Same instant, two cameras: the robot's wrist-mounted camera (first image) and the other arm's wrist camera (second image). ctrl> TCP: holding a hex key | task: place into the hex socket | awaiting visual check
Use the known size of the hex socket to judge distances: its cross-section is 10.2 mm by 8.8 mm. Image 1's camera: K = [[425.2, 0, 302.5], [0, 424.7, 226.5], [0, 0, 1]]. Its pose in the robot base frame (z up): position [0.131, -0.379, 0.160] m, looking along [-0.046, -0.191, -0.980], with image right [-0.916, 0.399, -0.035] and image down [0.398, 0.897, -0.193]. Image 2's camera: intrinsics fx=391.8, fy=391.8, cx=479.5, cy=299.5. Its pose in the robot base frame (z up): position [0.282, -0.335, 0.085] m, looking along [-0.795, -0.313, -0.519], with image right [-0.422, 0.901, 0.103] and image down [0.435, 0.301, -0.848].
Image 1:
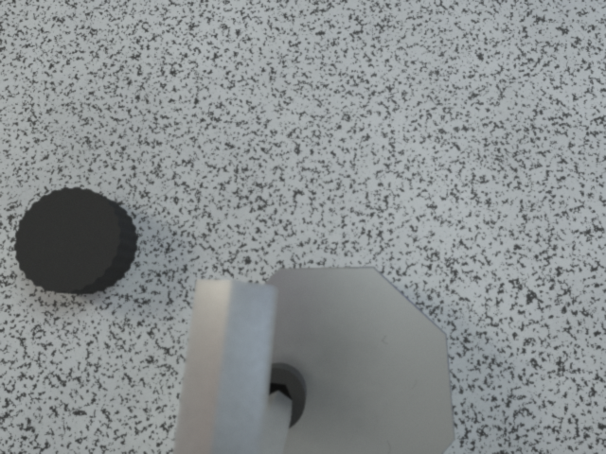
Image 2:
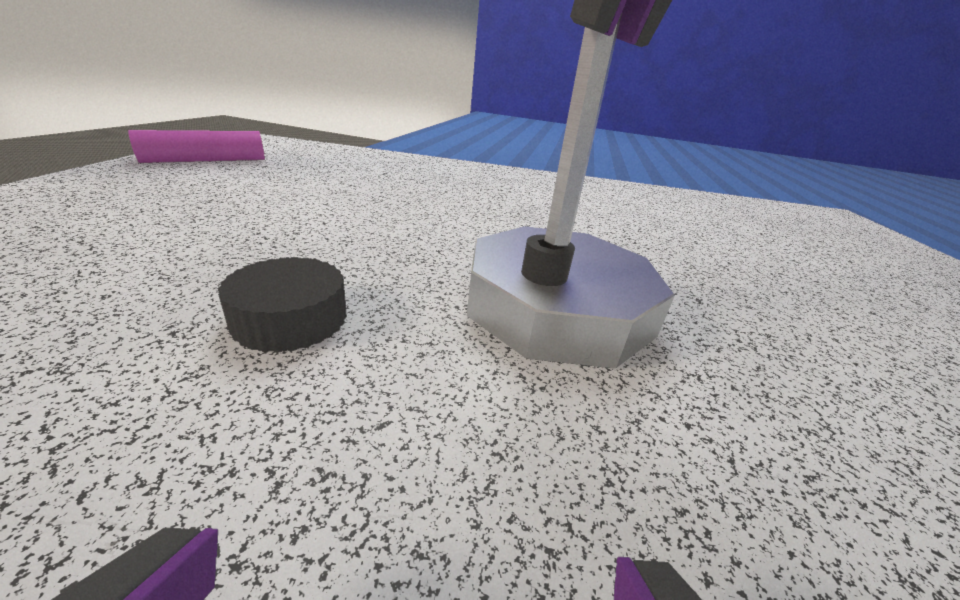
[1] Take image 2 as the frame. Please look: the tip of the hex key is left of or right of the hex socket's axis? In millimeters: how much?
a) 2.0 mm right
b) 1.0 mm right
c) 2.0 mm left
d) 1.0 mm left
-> a

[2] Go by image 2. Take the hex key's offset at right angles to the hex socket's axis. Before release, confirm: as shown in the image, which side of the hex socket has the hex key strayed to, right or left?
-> Right

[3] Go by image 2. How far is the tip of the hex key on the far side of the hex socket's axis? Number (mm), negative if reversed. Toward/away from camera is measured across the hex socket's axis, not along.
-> -0.6

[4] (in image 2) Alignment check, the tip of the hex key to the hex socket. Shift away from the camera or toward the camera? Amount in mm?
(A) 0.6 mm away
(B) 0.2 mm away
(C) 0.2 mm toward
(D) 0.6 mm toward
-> A

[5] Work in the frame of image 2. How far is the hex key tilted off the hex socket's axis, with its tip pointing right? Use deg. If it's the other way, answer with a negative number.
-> 1

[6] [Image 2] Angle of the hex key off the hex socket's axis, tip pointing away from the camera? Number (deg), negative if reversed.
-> -1

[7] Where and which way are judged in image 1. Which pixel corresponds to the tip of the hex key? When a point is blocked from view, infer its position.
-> [276, 408]

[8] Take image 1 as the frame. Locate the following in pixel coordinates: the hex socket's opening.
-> [275, 399]

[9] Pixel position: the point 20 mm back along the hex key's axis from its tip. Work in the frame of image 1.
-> [269, 425]

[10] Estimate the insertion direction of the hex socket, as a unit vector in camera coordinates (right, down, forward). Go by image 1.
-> [0.03, 0.19, 0.98]

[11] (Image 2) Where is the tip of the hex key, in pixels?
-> [557, 242]

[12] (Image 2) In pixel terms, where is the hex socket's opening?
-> [550, 243]

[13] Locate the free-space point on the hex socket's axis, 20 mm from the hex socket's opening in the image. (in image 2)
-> [562, 187]

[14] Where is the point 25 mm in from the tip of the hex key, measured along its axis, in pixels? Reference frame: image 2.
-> [572, 169]

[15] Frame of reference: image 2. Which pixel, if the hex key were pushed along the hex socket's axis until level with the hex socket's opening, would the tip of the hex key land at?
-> [556, 245]

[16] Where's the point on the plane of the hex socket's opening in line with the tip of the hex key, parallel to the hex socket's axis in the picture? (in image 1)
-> [277, 407]

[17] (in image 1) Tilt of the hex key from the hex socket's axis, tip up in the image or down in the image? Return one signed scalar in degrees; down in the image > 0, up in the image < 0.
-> 1
